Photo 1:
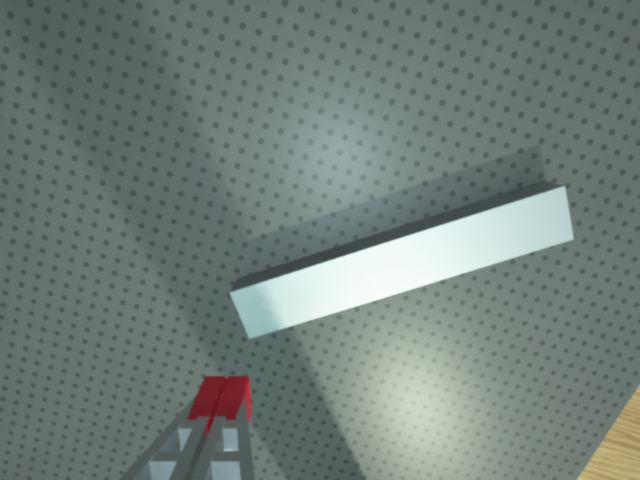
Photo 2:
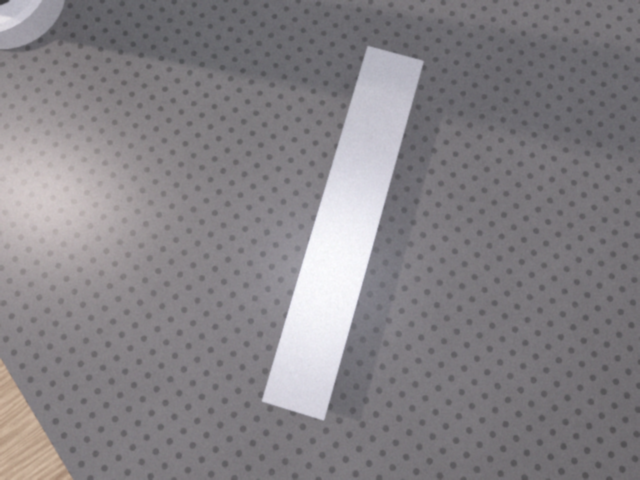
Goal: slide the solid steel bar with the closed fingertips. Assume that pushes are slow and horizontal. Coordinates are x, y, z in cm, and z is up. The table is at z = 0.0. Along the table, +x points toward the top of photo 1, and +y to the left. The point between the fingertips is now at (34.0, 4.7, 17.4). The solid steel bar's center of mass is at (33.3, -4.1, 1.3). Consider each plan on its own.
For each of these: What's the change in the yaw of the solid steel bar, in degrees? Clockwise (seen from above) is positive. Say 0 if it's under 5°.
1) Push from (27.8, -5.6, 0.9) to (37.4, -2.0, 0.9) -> 19
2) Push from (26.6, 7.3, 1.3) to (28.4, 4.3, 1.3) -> 0
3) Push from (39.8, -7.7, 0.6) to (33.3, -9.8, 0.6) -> 21
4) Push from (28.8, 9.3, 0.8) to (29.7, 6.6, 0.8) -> 0
